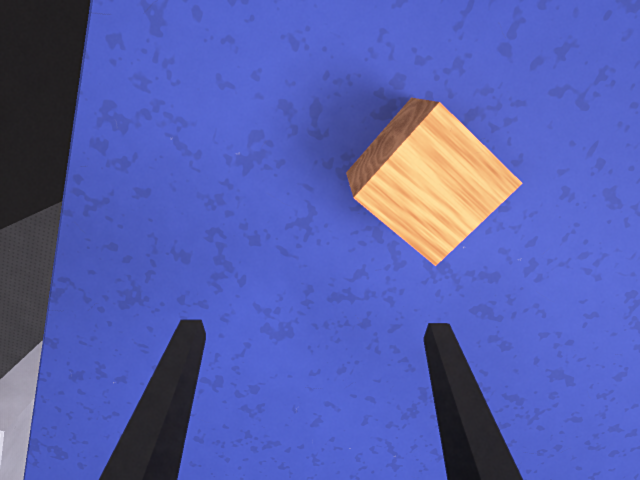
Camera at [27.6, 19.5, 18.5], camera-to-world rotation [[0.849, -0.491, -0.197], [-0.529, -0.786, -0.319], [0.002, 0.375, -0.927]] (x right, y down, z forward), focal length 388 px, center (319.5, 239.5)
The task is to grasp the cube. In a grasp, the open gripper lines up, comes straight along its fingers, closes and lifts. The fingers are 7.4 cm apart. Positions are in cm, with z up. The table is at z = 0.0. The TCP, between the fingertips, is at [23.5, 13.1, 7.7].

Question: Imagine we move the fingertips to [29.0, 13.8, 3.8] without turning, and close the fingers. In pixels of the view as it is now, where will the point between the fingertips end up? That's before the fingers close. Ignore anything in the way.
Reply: [427, 195]

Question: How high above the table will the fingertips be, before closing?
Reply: 3.8 cm

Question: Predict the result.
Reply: It's held firmly, and lifts cleanly.

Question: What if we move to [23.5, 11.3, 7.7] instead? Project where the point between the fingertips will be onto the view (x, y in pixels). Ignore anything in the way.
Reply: [343, 365]

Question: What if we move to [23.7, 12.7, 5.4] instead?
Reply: [327, 300]

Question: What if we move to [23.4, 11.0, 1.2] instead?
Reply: [338, 283]

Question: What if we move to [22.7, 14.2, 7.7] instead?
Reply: [279, 315]
